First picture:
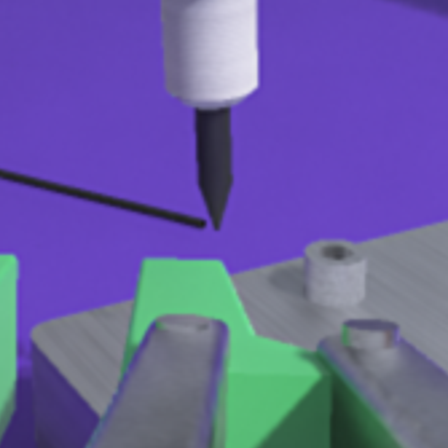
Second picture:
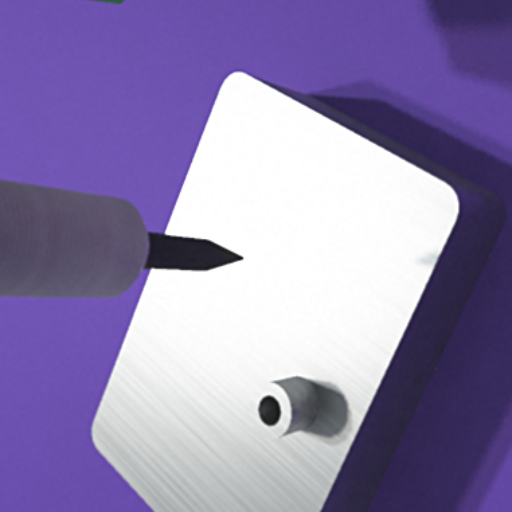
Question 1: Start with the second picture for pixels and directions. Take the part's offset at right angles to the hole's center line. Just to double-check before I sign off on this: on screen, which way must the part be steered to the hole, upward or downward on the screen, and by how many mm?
Downward, 28.4 mm

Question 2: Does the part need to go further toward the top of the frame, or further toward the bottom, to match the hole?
Further toward the bottom

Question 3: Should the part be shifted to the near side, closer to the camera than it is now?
No

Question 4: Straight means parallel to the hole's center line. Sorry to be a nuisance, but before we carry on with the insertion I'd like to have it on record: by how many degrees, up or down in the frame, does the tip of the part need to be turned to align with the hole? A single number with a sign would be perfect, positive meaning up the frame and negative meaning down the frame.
+3°

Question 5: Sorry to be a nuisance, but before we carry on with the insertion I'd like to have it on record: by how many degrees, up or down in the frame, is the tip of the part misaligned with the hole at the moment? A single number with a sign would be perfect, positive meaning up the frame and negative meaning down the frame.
-3°
